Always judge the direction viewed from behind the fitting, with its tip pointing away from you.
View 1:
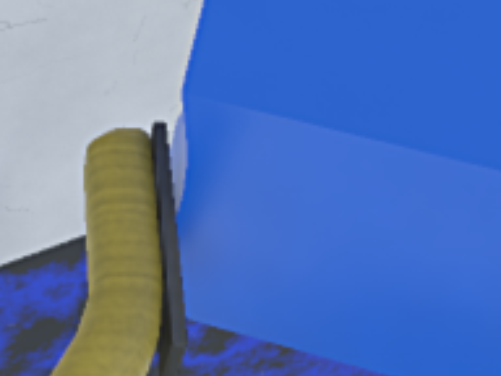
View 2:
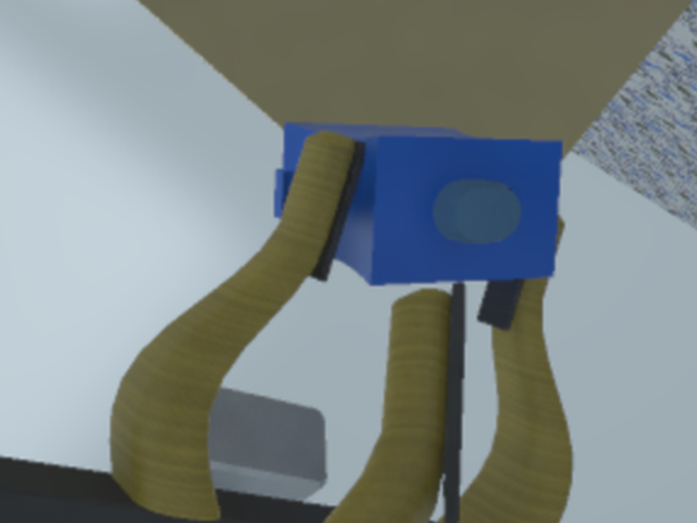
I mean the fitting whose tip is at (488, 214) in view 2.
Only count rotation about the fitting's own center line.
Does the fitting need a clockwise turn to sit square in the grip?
no
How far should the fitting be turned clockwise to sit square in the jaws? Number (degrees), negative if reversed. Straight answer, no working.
-16
